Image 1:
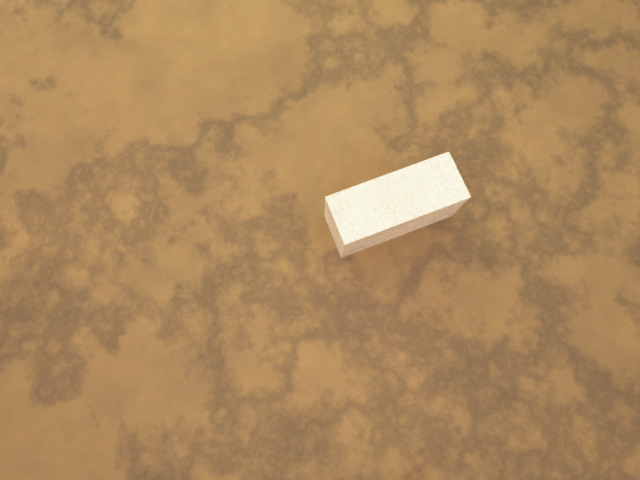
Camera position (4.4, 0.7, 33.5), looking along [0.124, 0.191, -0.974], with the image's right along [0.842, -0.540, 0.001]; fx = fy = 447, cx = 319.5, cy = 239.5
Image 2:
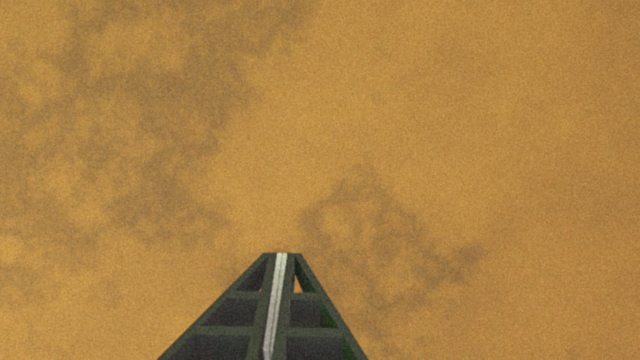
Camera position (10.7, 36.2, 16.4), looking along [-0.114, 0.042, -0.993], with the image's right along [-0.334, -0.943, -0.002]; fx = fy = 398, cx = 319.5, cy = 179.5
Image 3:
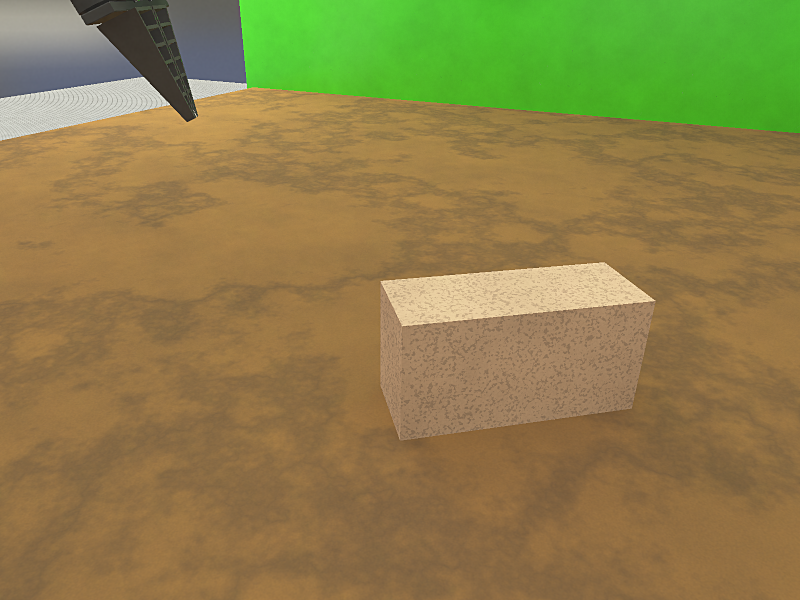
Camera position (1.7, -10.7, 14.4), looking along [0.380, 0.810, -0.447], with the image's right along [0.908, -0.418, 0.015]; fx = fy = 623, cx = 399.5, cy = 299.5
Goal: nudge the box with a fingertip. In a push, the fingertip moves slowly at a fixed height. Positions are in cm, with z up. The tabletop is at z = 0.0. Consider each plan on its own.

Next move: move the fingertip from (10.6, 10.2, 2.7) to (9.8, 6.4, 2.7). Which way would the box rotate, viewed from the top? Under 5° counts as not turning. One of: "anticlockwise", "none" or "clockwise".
anticlockwise

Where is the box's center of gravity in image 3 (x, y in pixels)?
(508, 346)

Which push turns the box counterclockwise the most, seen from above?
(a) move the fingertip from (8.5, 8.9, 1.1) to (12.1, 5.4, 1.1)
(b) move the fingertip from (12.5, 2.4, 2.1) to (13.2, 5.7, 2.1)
(a)

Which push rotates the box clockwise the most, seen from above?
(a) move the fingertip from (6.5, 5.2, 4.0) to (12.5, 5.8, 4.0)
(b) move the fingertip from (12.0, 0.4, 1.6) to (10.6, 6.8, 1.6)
(b)

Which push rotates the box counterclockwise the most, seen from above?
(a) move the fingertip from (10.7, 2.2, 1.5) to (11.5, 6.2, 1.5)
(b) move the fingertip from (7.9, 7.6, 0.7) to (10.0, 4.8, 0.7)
(b)
